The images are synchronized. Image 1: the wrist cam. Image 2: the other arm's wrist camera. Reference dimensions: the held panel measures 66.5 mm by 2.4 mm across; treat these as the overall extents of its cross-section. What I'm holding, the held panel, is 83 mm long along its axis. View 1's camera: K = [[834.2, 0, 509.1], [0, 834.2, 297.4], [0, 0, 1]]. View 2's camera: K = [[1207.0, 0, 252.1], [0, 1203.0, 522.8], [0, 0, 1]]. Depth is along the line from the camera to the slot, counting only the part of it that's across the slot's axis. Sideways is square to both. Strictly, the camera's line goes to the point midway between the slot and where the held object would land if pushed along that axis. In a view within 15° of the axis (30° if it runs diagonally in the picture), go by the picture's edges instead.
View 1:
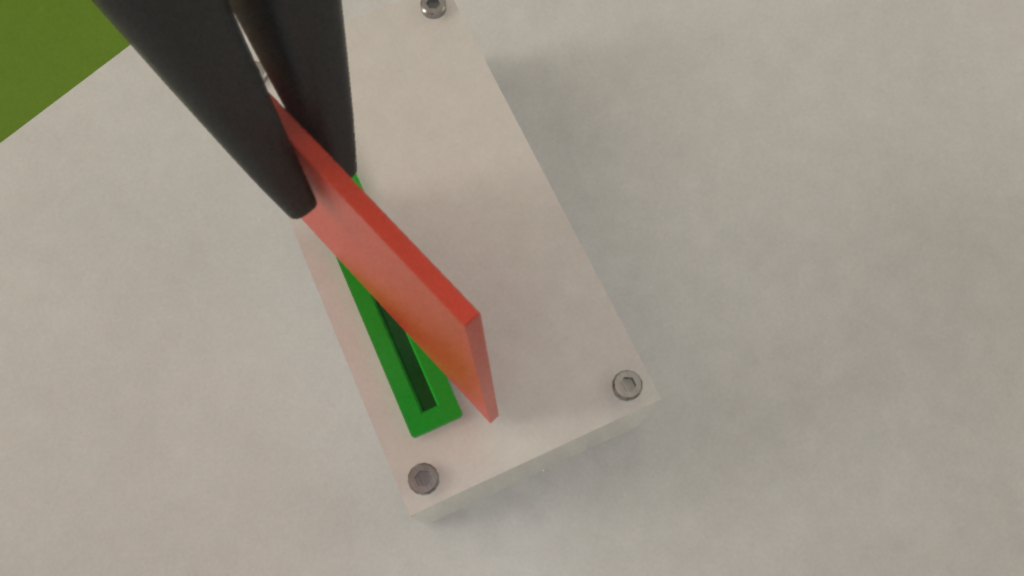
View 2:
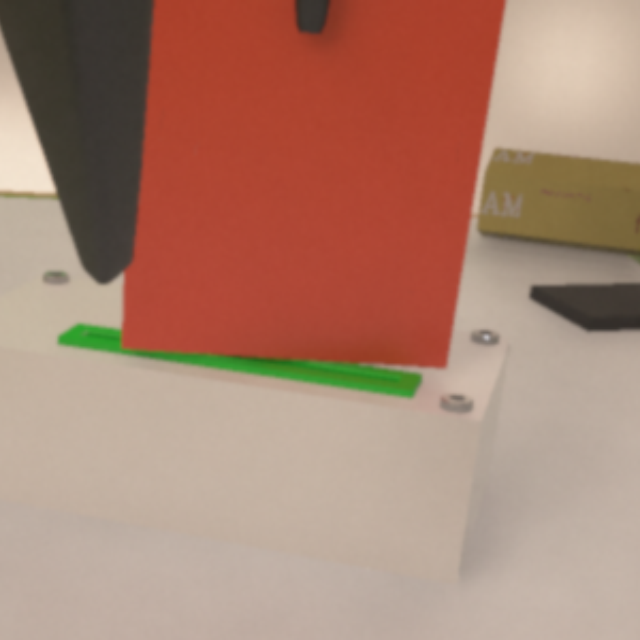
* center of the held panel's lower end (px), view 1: [390, 307]
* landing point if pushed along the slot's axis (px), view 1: [391, 308]

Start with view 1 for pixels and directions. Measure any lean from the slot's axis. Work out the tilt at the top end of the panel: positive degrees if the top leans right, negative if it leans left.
-2°

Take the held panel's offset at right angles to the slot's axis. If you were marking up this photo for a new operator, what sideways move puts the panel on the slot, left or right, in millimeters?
Left, 1 mm

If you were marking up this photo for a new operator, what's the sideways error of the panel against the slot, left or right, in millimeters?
Right, 1 mm
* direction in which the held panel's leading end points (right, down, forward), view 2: [-0.08, 0.88, 0.47]
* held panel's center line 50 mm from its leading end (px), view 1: [344, 224]
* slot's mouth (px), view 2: [236, 355]
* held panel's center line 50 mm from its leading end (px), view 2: [309, 102]

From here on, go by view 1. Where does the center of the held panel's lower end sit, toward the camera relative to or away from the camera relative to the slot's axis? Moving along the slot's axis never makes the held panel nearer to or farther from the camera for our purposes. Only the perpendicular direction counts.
toward
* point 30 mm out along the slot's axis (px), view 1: [345, 216]
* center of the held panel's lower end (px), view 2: [285, 357]

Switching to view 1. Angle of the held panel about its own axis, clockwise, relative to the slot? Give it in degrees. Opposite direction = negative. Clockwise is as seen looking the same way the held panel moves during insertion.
-18

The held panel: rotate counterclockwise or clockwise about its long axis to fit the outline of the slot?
clockwise
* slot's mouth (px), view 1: [370, 271]
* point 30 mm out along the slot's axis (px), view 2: [244, 208]
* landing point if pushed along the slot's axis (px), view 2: [284, 360]
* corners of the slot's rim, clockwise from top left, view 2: [82, 334], [88, 330], [399, 376], [396, 381]

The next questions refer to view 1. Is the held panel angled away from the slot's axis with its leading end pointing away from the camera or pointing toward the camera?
away

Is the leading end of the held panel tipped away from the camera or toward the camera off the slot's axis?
away
